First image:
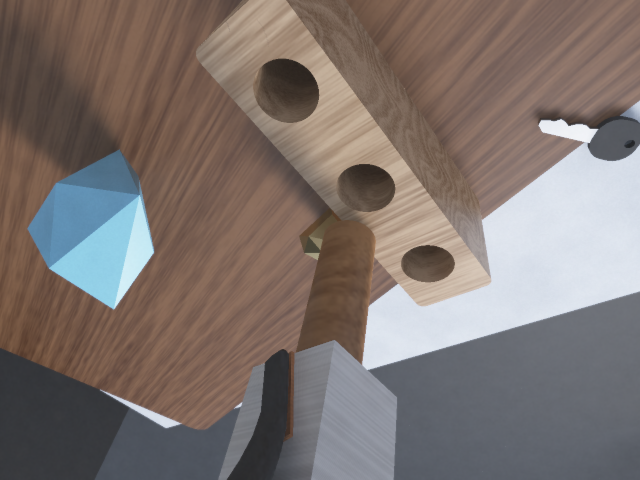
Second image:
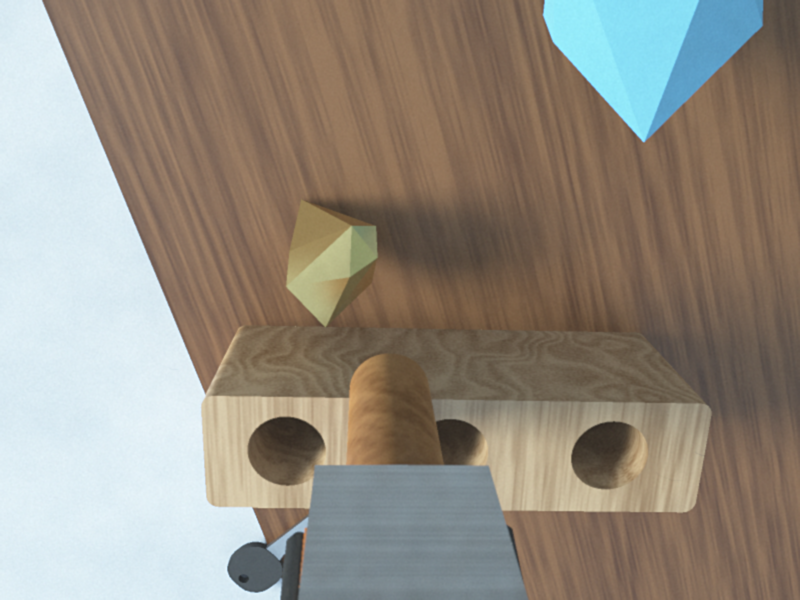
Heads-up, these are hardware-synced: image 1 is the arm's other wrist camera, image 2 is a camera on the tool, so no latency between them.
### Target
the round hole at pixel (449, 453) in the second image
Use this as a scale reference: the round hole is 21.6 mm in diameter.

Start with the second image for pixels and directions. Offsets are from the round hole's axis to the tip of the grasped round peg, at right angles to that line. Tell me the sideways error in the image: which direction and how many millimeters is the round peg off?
Left, 14.2 mm
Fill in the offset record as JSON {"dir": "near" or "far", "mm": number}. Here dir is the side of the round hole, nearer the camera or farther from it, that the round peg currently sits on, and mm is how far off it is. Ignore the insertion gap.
{"dir": "near", "mm": 21.7}
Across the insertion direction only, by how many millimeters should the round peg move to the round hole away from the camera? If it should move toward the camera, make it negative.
+21.7 mm
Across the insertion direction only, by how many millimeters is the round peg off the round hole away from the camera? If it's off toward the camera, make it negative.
-21.7 mm
